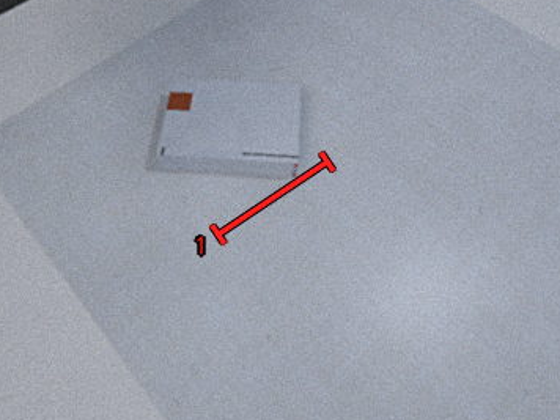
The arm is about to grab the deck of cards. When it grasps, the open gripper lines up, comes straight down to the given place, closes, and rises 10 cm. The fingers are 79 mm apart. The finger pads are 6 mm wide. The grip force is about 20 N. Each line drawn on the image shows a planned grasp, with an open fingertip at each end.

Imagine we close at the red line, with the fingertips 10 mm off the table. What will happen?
The fingers miss it, and close on air.
